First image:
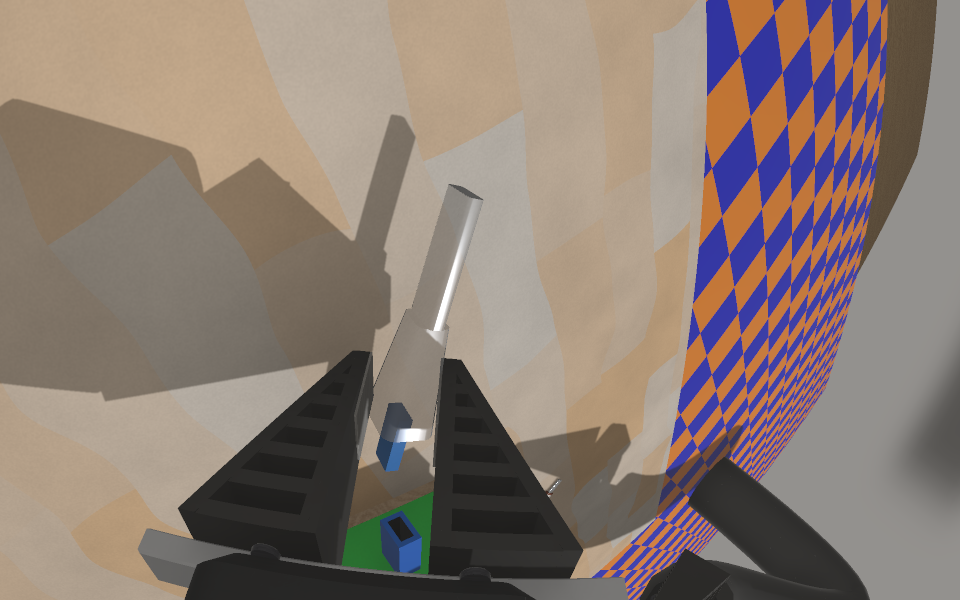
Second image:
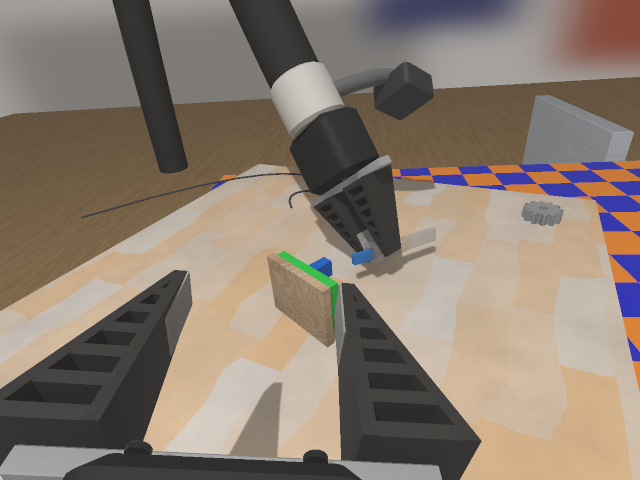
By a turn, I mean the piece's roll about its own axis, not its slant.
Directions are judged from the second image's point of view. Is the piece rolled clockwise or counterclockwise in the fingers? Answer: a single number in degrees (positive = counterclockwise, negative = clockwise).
-28
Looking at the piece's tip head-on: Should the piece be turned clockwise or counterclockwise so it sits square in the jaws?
counterclockwise
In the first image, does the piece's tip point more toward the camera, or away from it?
away
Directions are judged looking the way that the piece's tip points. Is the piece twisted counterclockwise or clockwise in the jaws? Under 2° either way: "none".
counterclockwise
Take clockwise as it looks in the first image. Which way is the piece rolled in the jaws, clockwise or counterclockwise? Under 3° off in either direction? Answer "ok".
counterclockwise
